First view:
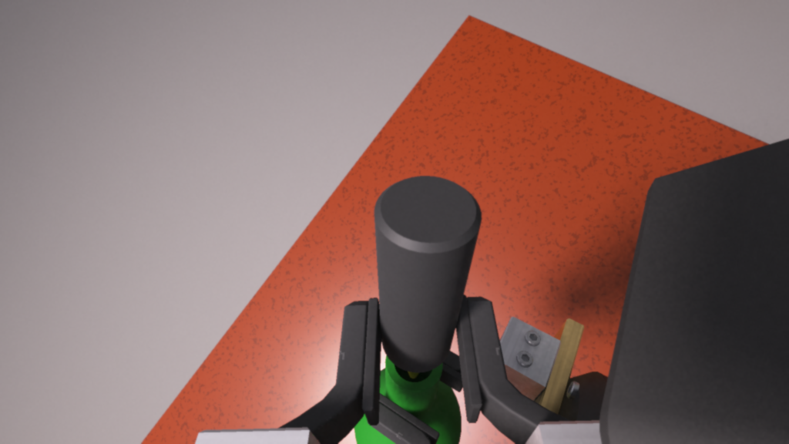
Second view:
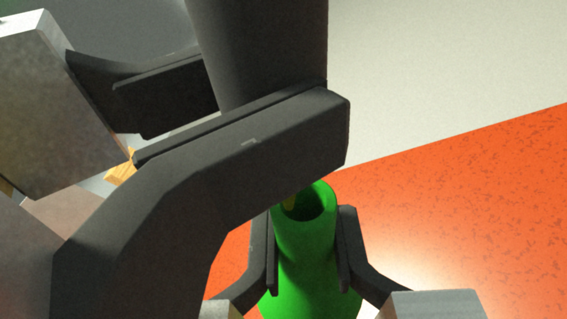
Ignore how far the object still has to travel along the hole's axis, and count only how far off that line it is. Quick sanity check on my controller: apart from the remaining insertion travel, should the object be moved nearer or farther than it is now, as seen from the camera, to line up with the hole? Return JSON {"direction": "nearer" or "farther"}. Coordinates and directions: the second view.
{"direction": "farther"}
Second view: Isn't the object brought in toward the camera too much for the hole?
Yes
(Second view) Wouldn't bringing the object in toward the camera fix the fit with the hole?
No
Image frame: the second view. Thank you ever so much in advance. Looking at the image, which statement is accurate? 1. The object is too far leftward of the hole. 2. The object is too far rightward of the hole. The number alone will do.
1
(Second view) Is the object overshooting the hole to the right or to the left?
left
